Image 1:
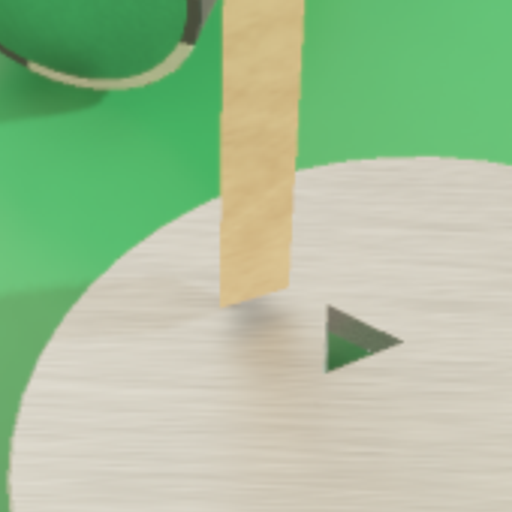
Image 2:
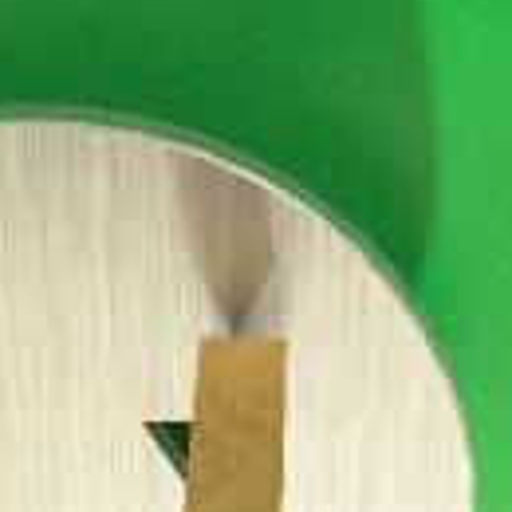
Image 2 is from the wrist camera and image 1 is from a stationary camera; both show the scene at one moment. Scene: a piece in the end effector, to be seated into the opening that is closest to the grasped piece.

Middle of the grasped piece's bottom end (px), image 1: [245, 282]
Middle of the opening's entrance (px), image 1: [351, 340]
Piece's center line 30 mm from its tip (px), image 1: [252, 42]
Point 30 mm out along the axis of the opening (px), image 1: [340, 106]
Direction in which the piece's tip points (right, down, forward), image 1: [-0.15, 0.51, 0.85]
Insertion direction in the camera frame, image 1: [-0.05, 0.51, 0.86]
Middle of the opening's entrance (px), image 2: [192, 447]
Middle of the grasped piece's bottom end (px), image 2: [243, 358]
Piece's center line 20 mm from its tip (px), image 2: [234, 505]
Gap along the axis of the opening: 2.5 mm
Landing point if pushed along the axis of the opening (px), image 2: [244, 344]
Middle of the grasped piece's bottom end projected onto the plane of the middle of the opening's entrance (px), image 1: [247, 300]
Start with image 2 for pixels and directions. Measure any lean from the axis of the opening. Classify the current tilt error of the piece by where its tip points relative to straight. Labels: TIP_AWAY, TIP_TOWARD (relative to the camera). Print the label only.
TIP_TOWARD
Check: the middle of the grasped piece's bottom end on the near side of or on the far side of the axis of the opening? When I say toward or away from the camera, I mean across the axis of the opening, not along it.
Near side
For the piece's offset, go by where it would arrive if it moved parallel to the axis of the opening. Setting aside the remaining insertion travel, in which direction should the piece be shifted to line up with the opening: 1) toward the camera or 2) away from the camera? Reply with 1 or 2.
2
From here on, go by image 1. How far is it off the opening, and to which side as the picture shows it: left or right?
9.9 mm to the left
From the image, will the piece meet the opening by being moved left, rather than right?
No
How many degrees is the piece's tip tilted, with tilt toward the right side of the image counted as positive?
-5°
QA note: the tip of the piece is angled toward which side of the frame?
Left
